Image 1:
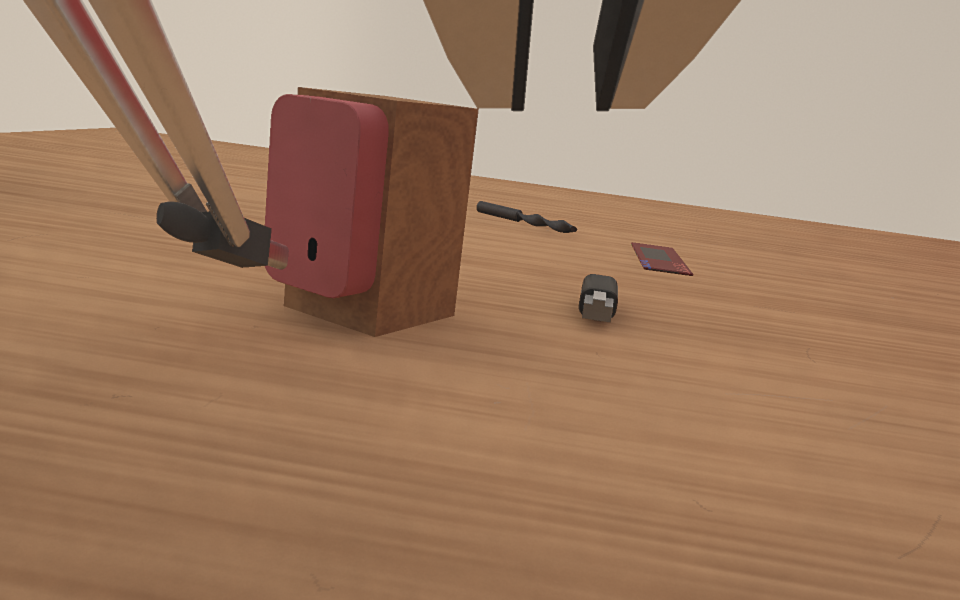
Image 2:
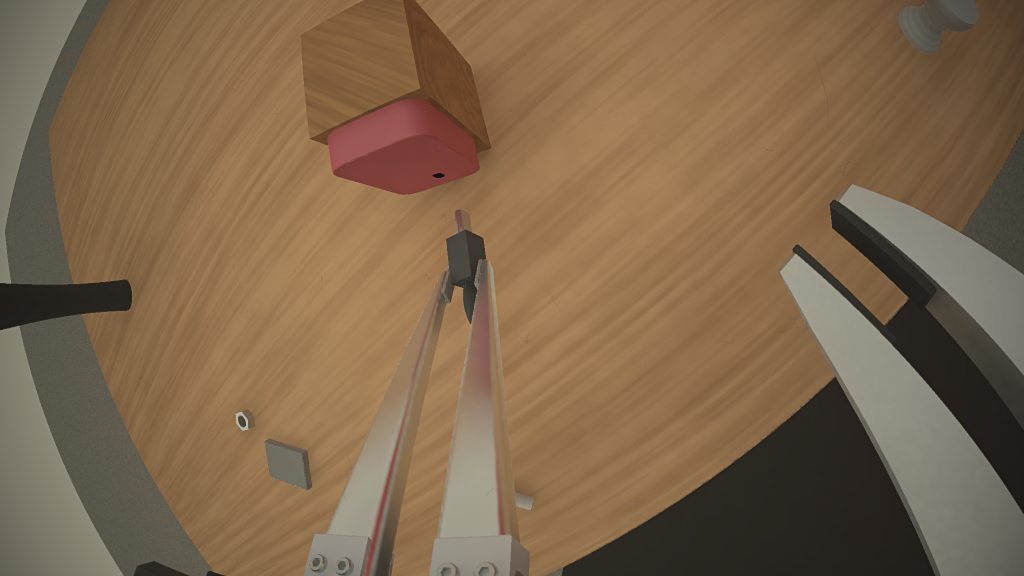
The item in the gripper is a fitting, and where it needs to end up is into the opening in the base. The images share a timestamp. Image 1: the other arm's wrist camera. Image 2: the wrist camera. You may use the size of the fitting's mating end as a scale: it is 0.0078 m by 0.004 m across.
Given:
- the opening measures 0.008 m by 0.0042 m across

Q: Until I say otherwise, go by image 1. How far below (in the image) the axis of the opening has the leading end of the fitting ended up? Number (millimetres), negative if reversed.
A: 2
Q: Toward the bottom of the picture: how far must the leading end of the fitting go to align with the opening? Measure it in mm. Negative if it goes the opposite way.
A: -2
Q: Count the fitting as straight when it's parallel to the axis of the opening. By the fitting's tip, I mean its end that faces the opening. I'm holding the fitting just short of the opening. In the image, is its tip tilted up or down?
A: Down
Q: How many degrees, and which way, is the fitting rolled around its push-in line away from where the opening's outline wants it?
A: 17° counterclockwise.
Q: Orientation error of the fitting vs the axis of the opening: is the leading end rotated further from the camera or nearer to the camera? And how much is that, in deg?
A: Further, 7°
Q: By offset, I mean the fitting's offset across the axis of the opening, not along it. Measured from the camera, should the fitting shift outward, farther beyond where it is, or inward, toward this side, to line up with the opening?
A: Outward
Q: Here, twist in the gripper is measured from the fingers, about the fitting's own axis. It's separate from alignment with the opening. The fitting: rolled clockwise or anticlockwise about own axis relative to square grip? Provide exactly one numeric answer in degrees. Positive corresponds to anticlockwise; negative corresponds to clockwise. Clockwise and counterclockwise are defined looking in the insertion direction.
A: 17
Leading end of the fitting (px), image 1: (283, 257)
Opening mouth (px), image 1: (312, 249)
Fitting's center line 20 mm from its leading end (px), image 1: (236, 241)
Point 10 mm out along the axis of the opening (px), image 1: (290, 252)
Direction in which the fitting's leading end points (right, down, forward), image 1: [0.47, 0.20, 0.86]
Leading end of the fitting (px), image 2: (461, 213)
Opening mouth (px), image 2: (438, 175)
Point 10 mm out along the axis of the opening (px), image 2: (443, 197)
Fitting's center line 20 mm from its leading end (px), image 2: (467, 256)
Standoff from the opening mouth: 19 mm
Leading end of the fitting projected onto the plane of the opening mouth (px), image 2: (452, 170)
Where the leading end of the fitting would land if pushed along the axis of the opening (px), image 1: (326, 252)
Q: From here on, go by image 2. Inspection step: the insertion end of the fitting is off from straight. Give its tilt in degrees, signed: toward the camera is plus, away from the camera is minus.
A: -19°
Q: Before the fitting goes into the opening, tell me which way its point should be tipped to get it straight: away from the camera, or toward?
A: Toward
